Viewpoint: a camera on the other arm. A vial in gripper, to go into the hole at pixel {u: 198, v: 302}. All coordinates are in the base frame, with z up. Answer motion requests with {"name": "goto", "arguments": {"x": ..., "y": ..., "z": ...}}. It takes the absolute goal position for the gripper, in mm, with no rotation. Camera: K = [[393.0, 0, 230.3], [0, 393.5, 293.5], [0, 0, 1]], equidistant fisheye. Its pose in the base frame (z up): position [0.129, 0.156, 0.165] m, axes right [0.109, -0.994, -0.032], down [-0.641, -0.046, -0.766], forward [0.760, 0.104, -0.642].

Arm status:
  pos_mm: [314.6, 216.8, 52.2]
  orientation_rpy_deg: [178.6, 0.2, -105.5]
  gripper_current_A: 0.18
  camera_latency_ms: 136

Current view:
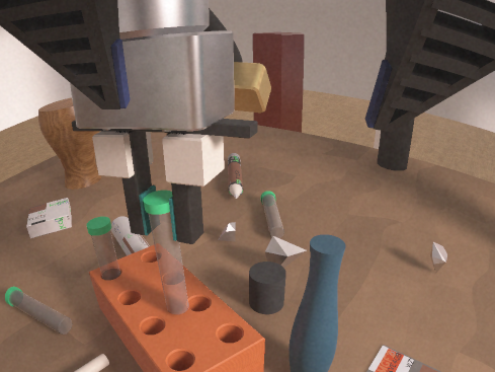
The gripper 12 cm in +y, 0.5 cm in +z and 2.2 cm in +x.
{"name": "goto", "arguments": {"x": 336.6, "y": 336.8, "z": 57.2}}
